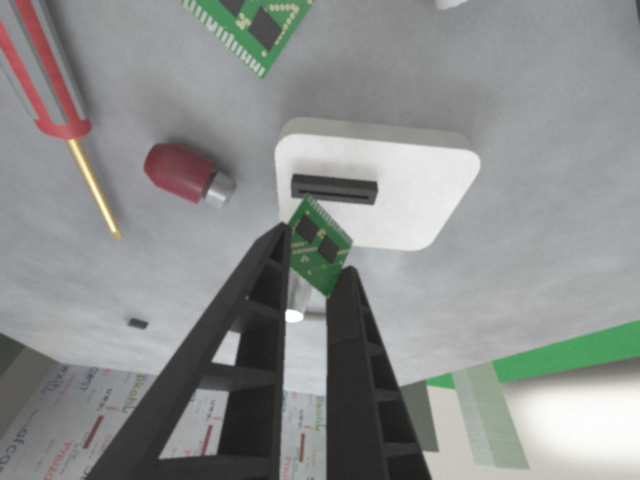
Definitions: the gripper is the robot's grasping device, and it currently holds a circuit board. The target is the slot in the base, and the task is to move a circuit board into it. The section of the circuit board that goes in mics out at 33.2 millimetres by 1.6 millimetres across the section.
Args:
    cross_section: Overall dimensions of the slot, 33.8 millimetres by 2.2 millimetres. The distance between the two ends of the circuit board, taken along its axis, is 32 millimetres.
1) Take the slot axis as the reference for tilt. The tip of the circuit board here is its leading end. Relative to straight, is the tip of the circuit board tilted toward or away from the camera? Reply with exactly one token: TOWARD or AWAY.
TOWARD
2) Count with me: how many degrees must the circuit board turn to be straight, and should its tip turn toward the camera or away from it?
7 degrees, away from the camera.
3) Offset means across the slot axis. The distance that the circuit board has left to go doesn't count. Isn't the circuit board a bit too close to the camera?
No
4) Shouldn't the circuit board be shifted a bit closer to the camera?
Yes
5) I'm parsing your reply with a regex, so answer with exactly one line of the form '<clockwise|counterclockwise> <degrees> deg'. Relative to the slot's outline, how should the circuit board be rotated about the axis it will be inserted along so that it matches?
counterclockwise 43 deg
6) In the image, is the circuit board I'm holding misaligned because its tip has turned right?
Yes
